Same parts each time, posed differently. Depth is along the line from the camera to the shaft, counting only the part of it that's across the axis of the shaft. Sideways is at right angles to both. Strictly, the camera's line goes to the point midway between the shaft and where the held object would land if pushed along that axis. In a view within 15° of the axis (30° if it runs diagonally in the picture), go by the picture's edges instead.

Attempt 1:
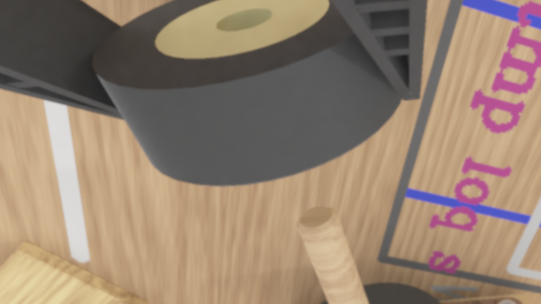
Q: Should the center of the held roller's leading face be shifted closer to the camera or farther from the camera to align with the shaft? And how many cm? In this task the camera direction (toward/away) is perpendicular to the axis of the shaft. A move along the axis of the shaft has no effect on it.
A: 0.25 cm closer
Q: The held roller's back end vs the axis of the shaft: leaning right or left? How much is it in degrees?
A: 1.4° left

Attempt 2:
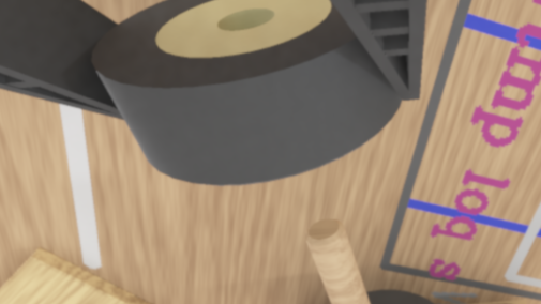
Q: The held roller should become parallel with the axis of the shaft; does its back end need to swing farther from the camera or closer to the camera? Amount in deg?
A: 0.0°
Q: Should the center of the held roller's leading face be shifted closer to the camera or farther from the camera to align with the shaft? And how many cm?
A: 0.00 cm
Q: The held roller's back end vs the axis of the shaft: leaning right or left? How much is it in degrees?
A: 0.0°

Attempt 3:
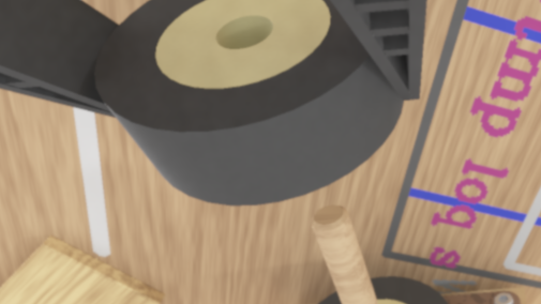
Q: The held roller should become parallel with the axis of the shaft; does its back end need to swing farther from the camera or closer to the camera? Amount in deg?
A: 10.8° farther
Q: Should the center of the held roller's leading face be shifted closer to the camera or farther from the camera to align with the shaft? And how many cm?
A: 0.38 cm farther
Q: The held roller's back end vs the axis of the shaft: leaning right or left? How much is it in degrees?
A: 4.0° left

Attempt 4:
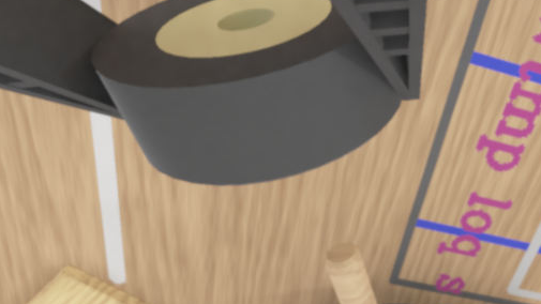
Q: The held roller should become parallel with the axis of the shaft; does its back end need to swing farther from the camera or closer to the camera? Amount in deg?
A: 0.0°
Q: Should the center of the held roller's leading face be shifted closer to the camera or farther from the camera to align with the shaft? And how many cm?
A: 0.35 cm farther
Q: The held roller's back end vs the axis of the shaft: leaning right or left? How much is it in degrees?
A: 0.0°
